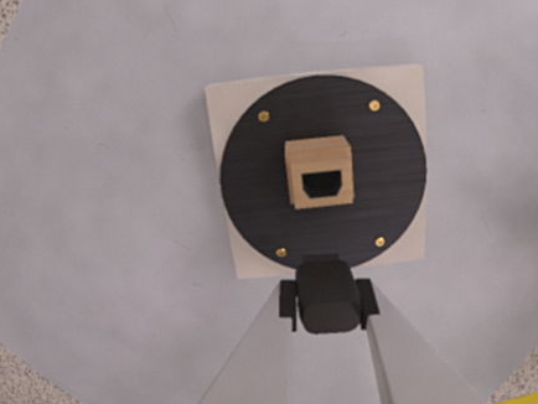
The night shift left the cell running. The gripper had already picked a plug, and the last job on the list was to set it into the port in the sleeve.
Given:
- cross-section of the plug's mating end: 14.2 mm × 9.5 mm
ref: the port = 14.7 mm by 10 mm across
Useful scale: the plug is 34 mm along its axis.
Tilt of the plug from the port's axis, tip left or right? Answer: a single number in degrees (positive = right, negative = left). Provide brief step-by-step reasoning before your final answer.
Tip at x=319, y=264
30 mm back along its center line: x=330, y=310
If it were straight, that would be at x=325, y=309
The difference has a component of 4.6 px right
At about 2.99 px/mm, that's 4.6 / 2.99 = 1.5 mm
Its back end leans asin(1.5 / 30) = 3° that way, so its tip points left
=> -3
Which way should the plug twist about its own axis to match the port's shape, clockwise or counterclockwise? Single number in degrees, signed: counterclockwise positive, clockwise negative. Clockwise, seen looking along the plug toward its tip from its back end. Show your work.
Across its tip, its midline runs from x=302, y=264 to x=337, y=263
Matched to the port, that would run from x=302, y=266 to x=337, y=261
So it's rolled about 6° clockwise
=> 6
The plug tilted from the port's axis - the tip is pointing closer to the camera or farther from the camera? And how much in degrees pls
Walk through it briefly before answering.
Tip at x=319, y=264
30 mm back along its center line: x=330, y=310
If it were straight, that would be at x=325, y=309
The difference has a component of 1.2 px farther from the camera
At about 2.26 px/mm, that's 1.2 / 2.26 = 0.5 mm
Its back end leans asin(0.5 / 30) = 1° that way, so its tip points closer to the camera
=> Closer, 1°
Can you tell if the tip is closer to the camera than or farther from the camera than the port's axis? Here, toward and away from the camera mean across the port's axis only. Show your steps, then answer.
Tip at x=319, y=264, port at x=322, y=184
Gap along the axis ≈ 3.7 mm
Pushed straight in, it lands at x=319, y=259
Its miss has a component of 73.1 px farther from the camera
Scale that way ≈ 2.27 px/mm
Offset = 73.1 / 2.27 = 32.2 mm
=> Farther
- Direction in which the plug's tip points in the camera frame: [-0.05, -0.28, 0.96]
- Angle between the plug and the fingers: 5°
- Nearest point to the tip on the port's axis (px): x=323, y=188
